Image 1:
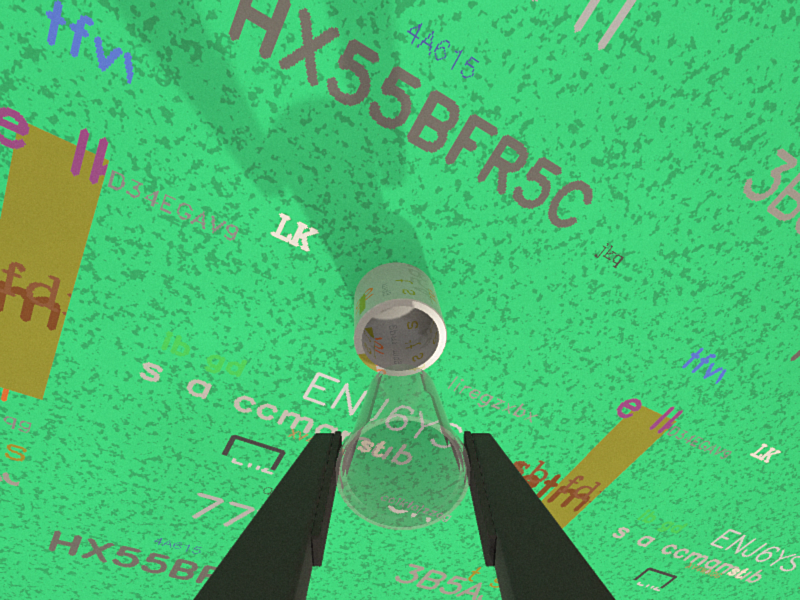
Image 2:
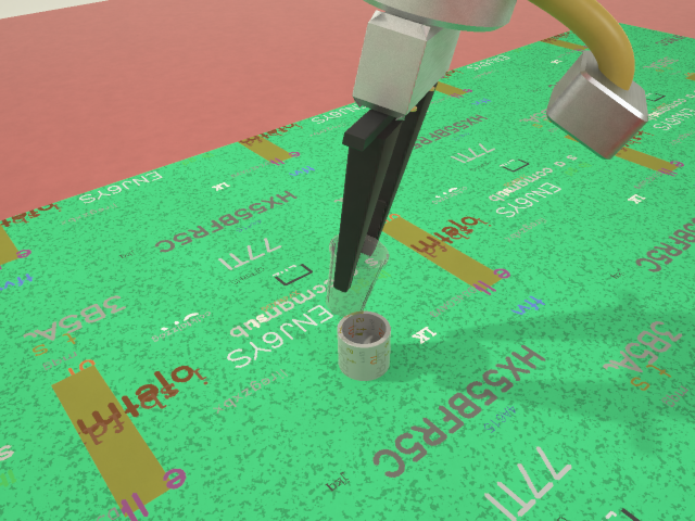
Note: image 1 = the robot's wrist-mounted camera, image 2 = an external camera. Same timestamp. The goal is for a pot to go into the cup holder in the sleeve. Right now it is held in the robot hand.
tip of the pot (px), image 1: [402, 395]
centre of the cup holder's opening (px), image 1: [400, 339]
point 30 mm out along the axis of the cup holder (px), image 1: [408, 395]
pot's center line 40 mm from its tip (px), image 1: [402, 470]
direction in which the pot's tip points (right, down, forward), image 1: [0.00, -0.30, 0.95]
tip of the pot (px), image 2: [344, 304]
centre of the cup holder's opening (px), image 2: [363, 328]
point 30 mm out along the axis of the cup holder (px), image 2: [363, 290]
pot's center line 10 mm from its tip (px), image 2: [348, 292]
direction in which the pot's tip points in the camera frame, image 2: [-0.20, 0.79, 0.58]
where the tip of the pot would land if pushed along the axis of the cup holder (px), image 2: [345, 322]
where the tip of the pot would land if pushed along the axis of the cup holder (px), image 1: [398, 368]
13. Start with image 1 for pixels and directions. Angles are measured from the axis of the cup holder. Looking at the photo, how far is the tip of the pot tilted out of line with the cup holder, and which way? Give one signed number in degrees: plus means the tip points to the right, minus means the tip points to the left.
3°
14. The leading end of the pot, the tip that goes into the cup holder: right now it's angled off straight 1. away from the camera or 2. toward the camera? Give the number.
1
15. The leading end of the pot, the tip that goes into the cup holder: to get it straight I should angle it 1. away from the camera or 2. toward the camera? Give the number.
2
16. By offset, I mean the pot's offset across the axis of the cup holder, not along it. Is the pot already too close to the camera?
No
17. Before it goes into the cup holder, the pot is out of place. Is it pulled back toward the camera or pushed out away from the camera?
Pushed out
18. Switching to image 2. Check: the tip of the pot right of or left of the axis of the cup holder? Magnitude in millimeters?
left, 11.5 mm
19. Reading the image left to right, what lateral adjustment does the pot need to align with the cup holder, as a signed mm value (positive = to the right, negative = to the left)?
+11.5 mm
